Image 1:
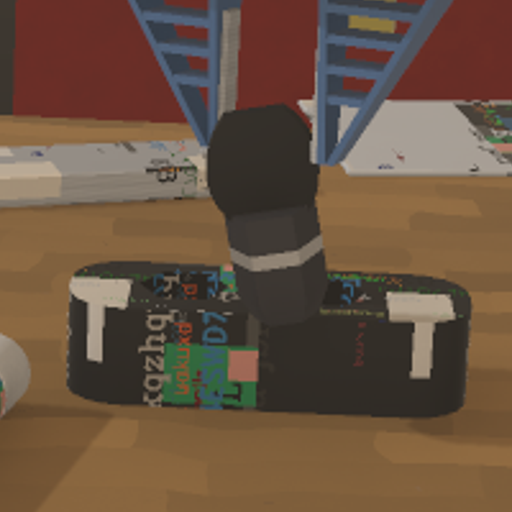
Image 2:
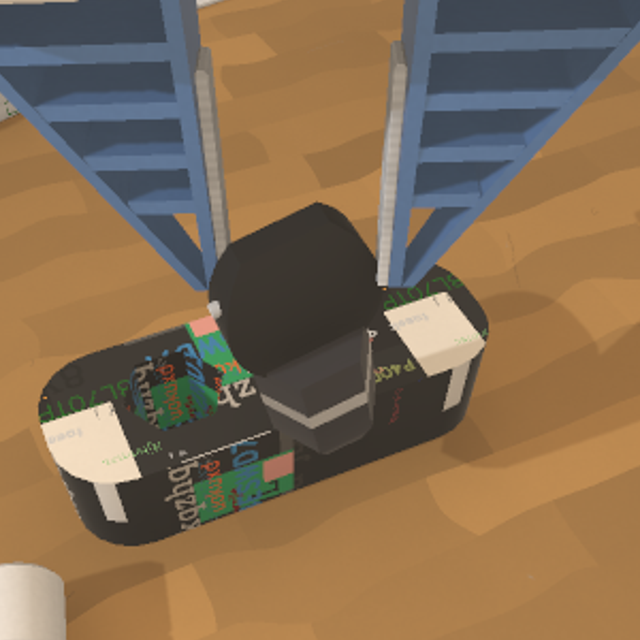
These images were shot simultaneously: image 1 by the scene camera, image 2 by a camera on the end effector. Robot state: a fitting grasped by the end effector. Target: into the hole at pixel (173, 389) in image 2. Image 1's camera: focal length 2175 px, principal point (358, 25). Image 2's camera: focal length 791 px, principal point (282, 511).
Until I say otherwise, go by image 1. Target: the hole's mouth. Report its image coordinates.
(184, 285)

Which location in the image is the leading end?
(287, 313)

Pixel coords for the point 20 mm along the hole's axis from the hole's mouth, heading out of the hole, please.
(189, 181)

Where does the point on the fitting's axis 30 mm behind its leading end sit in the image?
(260, 154)

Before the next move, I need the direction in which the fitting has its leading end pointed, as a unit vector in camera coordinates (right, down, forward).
[0.15, 0.96, 0.24]

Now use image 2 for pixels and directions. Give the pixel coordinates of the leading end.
(329, 421)

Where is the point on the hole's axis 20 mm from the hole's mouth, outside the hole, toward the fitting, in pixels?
(154, 290)

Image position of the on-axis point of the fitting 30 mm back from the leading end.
(292, 284)

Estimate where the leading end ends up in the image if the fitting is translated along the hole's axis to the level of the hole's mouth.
(329, 426)

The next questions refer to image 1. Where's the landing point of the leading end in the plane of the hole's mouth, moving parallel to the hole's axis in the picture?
(287, 321)

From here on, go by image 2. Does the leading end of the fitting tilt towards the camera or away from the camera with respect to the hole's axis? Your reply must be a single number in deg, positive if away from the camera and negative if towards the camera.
5

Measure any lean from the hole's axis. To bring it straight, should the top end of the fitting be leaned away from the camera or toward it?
Lean it 5 degrees away from the camera.

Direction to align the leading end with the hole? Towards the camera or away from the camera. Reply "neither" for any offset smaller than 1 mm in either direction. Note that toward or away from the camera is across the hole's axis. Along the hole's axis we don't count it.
away

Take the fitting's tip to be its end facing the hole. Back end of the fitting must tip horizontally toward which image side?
Right

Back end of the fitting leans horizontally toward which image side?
Left

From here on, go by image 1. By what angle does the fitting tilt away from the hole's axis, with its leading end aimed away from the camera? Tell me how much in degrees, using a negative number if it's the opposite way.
1

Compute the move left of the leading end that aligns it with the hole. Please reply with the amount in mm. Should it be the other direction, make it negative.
19

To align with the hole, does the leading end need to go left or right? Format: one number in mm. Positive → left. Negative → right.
19
